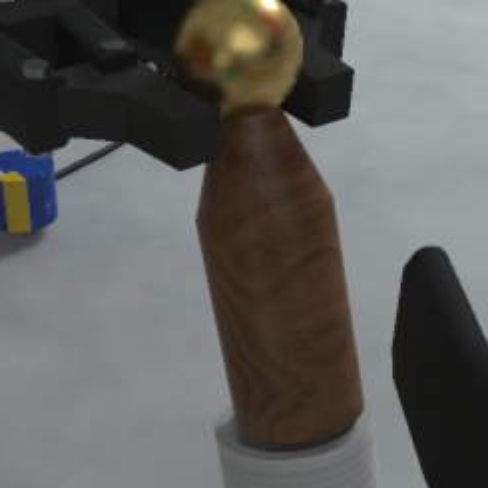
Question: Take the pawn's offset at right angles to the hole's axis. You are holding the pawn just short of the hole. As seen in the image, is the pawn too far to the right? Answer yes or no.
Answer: Yes
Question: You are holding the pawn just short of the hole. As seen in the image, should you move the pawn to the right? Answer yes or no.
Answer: No
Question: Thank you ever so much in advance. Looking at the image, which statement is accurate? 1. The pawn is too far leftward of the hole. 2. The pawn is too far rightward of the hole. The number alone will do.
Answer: 2
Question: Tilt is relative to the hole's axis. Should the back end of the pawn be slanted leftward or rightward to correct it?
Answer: It should be slanted rightward.
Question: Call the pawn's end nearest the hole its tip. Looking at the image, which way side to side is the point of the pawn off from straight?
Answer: Right
